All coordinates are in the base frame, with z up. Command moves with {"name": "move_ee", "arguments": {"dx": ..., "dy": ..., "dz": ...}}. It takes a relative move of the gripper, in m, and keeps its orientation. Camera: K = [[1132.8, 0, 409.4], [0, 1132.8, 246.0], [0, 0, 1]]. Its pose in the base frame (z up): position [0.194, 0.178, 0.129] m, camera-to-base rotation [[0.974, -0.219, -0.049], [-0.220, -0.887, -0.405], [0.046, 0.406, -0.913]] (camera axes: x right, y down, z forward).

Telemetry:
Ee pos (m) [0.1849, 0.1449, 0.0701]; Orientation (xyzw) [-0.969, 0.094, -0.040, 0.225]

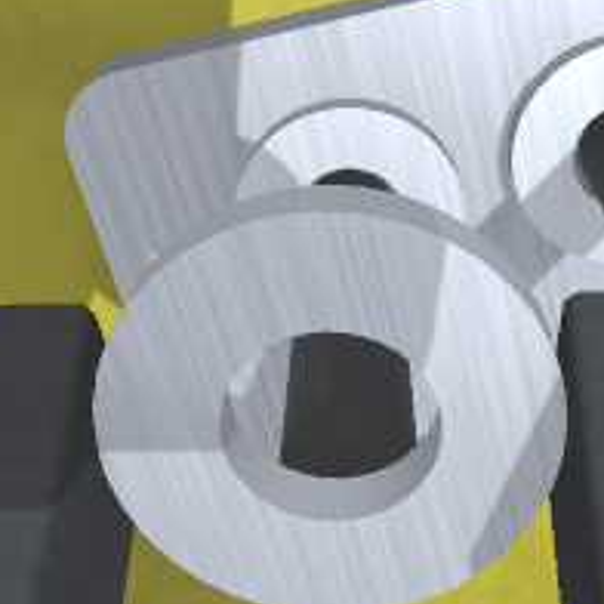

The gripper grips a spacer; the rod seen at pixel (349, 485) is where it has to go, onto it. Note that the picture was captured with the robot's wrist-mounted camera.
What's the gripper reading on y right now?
0.1449

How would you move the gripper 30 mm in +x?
{"name": "move_ee", "arguments": {"dx": 0.0300, "dy": 0.0000, "dz": 0.0000}}

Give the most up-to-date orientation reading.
[-0.969, 0.094, -0.040, 0.225]
